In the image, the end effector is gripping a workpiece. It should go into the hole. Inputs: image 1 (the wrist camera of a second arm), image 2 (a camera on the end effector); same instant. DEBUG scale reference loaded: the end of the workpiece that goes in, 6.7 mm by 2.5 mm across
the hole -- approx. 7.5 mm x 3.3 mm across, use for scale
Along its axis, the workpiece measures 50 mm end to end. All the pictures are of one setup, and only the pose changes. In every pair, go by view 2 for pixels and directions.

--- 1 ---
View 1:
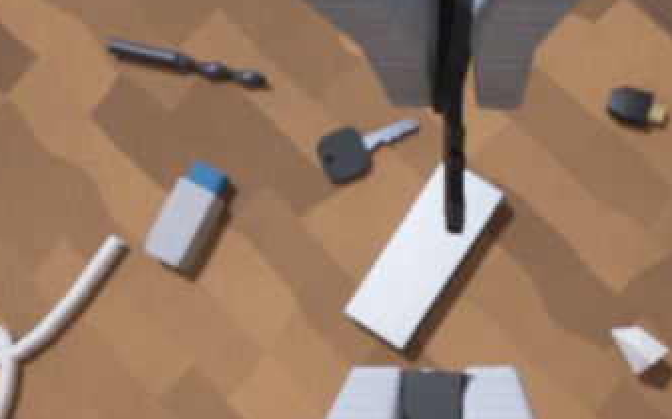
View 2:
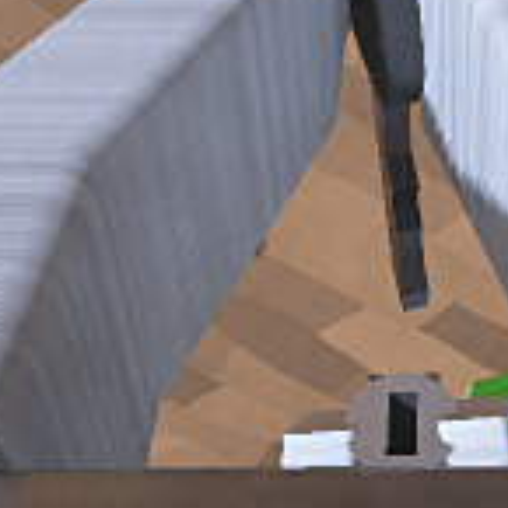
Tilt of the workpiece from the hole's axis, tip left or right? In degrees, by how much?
right, 4°
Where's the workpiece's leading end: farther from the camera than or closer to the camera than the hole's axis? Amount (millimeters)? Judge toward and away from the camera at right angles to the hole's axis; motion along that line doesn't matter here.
0 mm
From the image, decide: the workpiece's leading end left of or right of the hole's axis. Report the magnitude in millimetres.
right, 2 mm
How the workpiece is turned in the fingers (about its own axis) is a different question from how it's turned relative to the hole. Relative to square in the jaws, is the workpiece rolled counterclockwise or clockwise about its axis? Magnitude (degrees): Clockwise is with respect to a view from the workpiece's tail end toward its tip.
counterclockwise, 15°
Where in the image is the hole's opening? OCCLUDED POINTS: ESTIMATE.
(402, 423)

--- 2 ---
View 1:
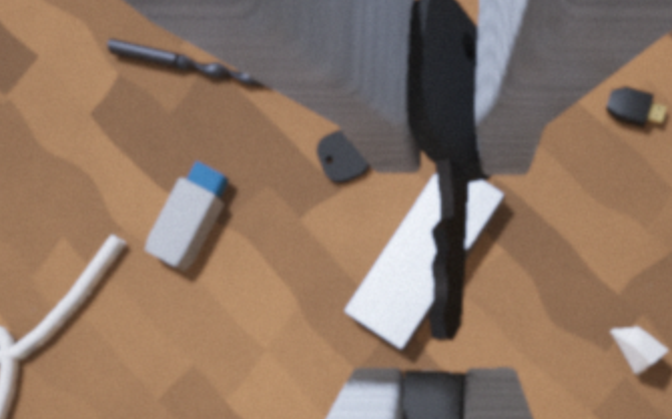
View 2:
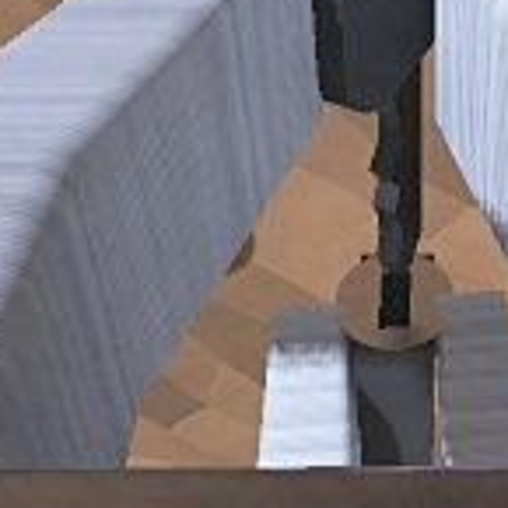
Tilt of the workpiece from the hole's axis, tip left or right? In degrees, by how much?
0°
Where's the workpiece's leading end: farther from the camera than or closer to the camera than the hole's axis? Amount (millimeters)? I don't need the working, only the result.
0 mm
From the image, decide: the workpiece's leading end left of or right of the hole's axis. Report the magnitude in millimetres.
0 mm
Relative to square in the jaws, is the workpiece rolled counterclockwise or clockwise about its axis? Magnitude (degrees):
clockwise, 25°
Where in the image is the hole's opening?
(395, 299)

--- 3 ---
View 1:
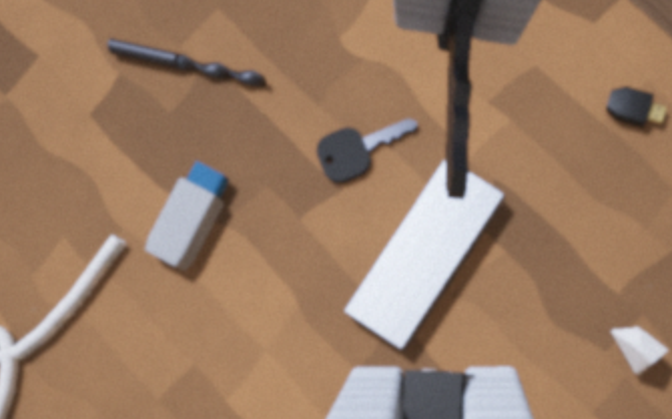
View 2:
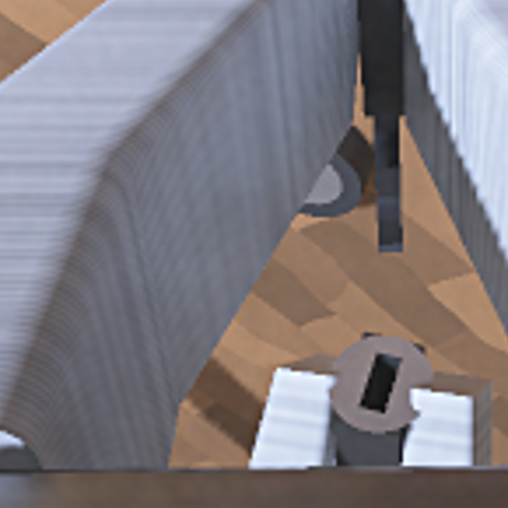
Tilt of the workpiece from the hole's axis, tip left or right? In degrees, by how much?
right, 1°
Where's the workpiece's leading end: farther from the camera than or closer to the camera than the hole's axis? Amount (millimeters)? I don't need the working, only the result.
0 mm
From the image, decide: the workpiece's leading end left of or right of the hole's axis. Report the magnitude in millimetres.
right, 1 mm
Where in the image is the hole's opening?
(380, 382)

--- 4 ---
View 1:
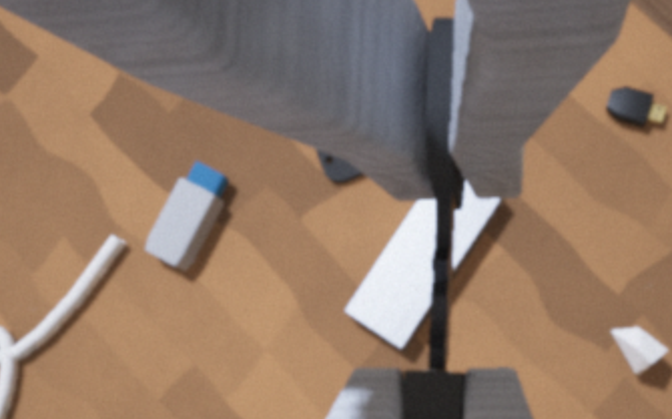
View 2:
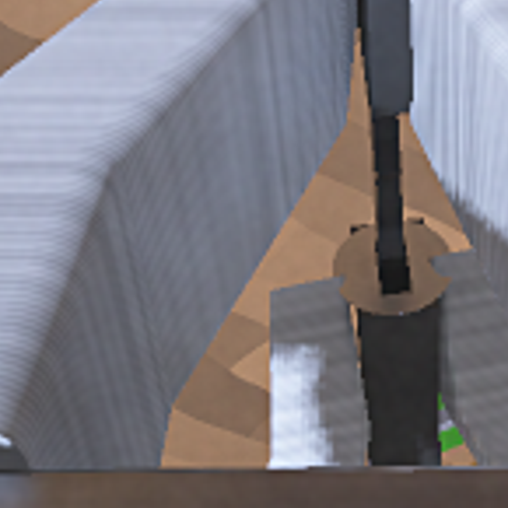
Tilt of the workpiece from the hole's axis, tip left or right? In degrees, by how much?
0°
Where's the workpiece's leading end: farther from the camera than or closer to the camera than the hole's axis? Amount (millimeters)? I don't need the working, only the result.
0 mm
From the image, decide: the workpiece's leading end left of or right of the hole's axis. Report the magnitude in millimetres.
0 mm
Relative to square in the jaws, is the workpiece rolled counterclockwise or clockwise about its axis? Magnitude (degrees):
counterclockwise, 8°
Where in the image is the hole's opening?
(393, 265)

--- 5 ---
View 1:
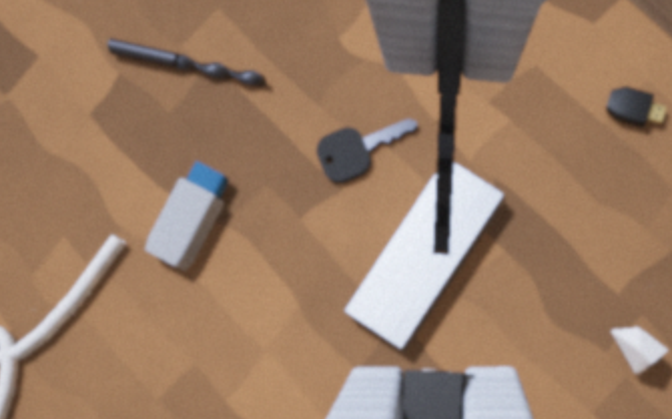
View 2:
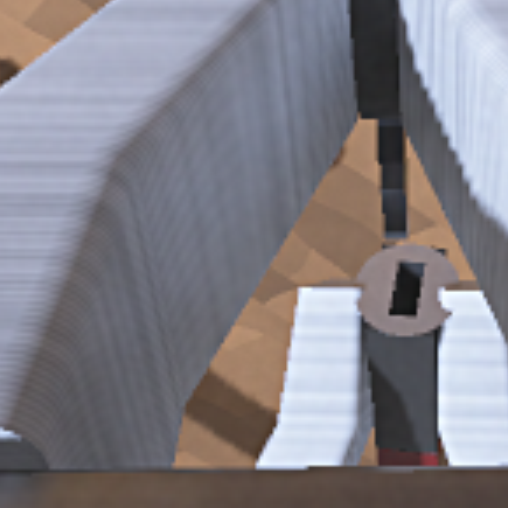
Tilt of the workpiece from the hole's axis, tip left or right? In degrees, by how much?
0°
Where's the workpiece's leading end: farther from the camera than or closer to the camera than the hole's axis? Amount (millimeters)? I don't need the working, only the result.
closer, 5 mm
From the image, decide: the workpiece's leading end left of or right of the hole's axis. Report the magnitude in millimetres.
left, 1 mm
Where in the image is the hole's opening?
(407, 288)
